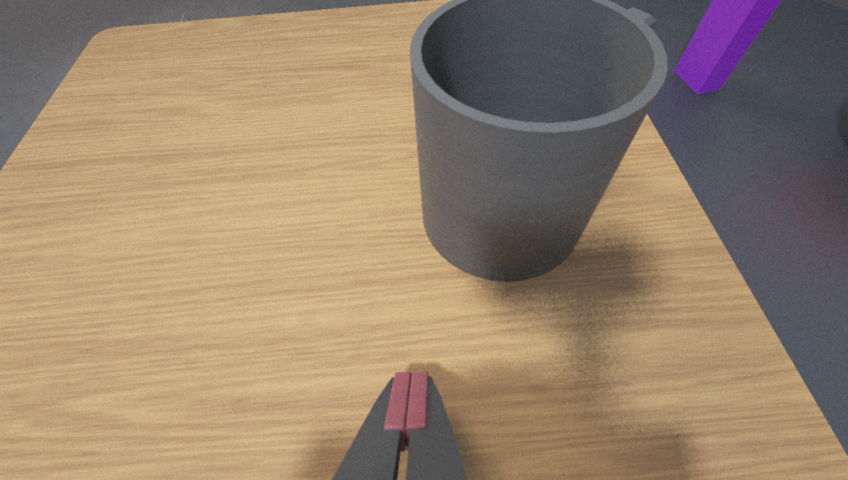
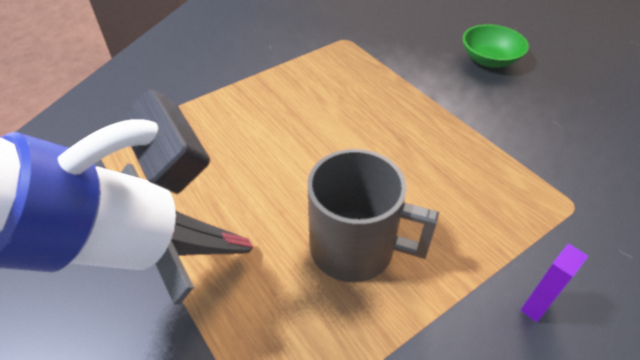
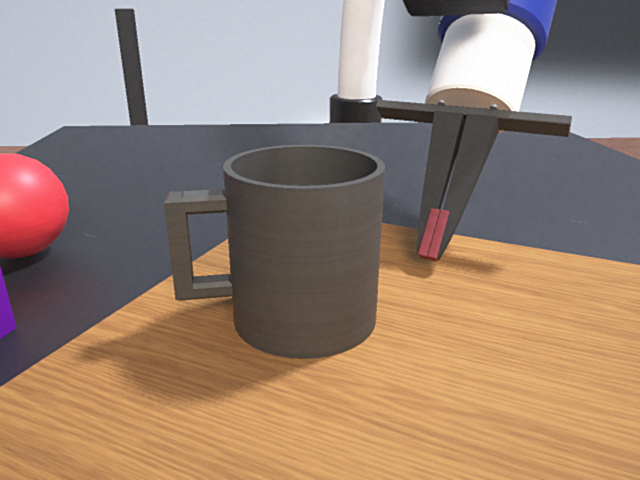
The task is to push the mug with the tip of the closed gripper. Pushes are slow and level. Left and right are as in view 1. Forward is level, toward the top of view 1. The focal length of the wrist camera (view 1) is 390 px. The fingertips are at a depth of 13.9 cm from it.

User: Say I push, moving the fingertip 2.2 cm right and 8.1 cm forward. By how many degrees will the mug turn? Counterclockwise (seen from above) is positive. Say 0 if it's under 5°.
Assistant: -19

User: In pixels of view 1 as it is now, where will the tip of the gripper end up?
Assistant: [462, 200]

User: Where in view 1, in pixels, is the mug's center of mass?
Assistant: [521, 151]

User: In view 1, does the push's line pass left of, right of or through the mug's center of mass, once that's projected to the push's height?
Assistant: Left of it

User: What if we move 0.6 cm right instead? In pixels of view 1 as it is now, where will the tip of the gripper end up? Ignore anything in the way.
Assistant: [429, 381]
